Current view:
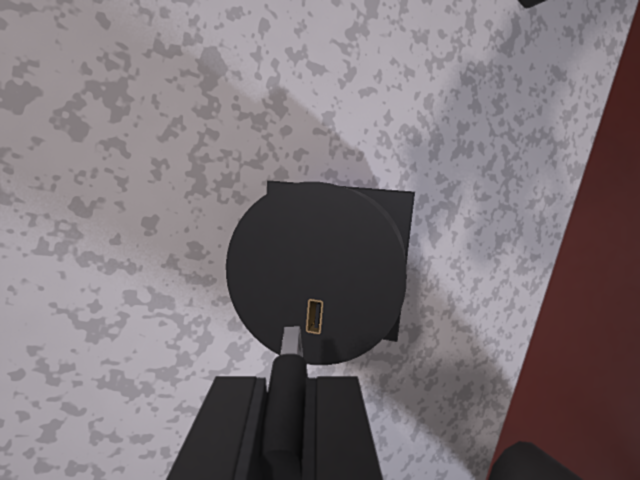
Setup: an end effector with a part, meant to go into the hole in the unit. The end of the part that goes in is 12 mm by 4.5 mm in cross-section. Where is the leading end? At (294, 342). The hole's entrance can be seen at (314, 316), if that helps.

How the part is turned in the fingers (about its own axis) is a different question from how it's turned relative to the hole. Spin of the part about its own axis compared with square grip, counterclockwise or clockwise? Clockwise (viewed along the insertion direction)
Counterclockwise
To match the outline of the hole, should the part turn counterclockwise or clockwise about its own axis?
Clockwise
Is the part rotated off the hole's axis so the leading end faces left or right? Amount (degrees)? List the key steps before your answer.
Leading end at (294, 342)
30 mm back along its center line: (284, 435)
If it were straight, that would be at (250, 399)
The difference has a component of 29.6 px right
At about 4.44 px/mm, that's 29.6 / 4.44 = 6.7 mm
Its back end leans asin(6.7 / 30) = 13° that way, so its leading end points left
=> 13° left
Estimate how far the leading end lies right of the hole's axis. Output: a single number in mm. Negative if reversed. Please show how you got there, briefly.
Leading end at (294, 342), hole at (314, 316)
Gap along the axis ≈ 31.6 mm
Pushed straight in, it lands at (319, 310)
Its miss has a component of 4.7 px right
Scale that way ≈ 2.51 px/mm
Offset = 4.7 / 2.51 = 1.9 mm
=> 1.9
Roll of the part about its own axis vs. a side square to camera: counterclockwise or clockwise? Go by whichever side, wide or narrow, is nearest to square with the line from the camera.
Counterclockwise
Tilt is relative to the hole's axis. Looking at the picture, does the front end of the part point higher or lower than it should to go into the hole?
higher
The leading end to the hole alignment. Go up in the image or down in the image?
Down
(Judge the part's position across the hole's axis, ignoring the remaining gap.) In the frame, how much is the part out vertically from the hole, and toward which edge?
2.6 mm, toward the top edge
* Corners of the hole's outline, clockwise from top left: (309, 300), (321, 302), (319, 332), (307, 330)
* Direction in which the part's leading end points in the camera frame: [0.00, -0.39, 0.92]
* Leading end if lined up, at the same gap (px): (288, 350)
